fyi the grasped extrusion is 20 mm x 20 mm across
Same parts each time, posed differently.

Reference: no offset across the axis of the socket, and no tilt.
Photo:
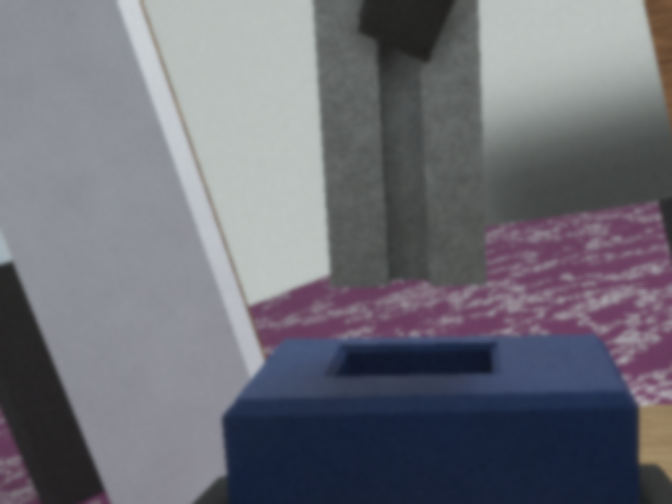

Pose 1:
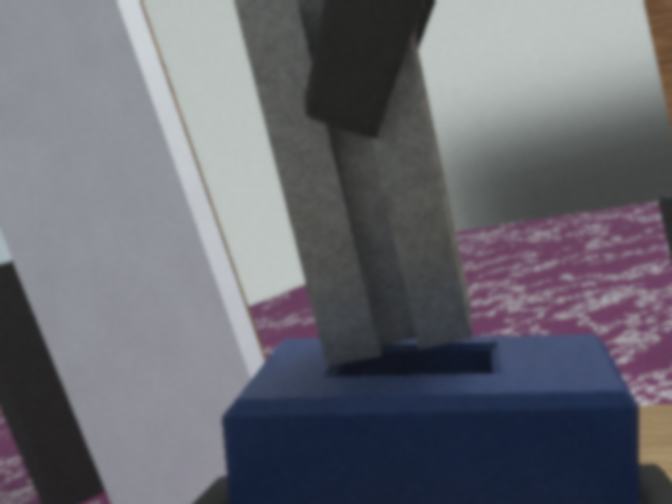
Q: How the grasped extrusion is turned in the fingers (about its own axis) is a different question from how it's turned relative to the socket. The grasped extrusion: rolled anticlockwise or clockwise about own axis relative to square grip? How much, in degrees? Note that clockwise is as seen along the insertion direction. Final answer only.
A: 0°

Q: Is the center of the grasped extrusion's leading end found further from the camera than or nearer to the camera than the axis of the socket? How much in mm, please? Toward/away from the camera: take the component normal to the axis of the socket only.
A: 5.4 mm further

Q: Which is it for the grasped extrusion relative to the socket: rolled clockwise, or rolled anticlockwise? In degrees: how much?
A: 0°
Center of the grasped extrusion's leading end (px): (402, 333)

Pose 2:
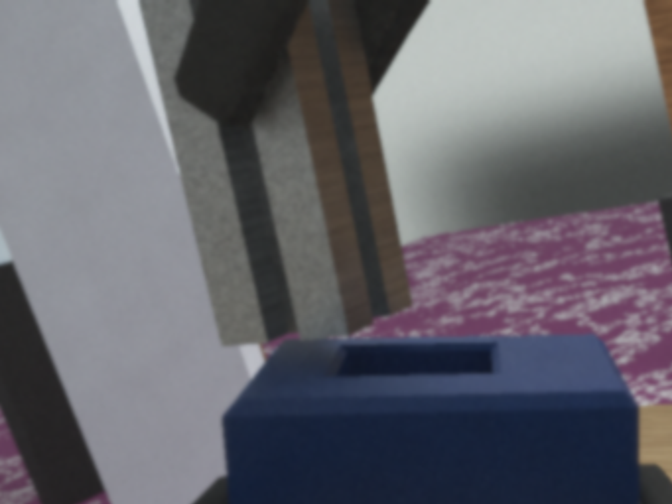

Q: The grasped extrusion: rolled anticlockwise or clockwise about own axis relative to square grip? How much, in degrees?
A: 1° clockwise

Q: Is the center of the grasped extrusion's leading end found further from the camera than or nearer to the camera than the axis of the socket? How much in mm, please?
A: 9.2 mm further

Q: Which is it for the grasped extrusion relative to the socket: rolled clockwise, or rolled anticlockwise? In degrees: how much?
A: 23° clockwise
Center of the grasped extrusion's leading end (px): (320, 325)

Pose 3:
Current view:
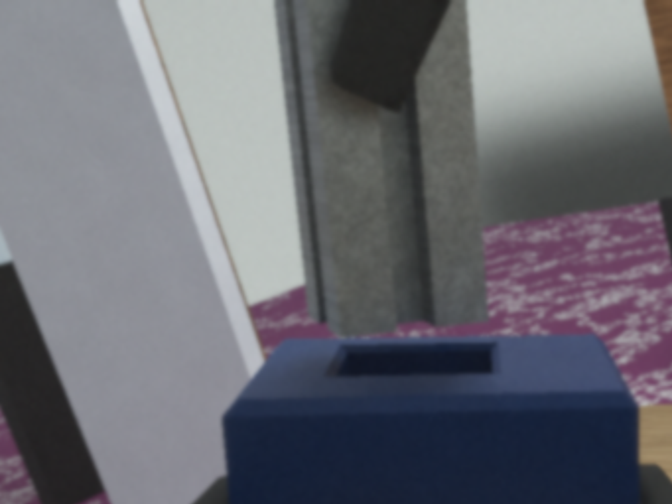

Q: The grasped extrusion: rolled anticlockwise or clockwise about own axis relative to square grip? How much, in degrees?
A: 19° anticlockwise

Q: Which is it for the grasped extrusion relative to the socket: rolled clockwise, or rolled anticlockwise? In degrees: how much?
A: 19° anticlockwise
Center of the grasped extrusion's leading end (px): (396, 318)

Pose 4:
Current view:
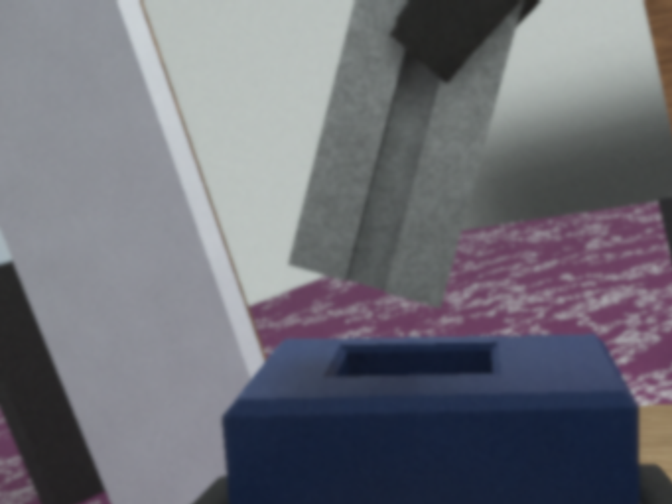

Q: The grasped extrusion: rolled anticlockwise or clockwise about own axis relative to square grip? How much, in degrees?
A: 0°

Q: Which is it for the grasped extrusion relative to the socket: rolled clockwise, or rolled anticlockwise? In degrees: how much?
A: 1° anticlockwise
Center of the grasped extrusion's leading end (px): (368, 284)

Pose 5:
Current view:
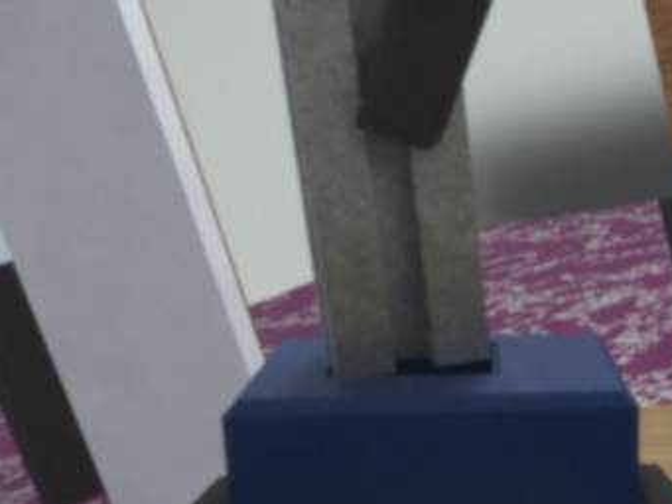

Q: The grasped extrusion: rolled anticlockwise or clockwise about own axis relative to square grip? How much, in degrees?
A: 6° clockwise

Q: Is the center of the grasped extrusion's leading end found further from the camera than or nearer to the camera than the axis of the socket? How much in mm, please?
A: 2.7 mm nearer

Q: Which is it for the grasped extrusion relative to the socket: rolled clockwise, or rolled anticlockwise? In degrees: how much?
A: 11° anticlockwise
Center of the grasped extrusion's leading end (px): (404, 350)

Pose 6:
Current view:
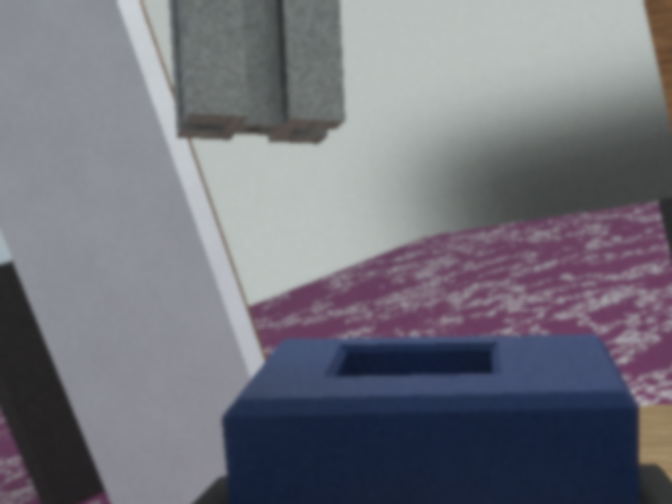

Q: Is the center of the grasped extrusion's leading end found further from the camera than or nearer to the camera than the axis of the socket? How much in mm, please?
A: 11.9 mm further

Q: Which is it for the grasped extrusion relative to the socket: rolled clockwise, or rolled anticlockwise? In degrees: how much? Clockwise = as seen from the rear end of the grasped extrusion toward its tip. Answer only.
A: 17° anticlockwise
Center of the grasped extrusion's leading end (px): (258, 129)
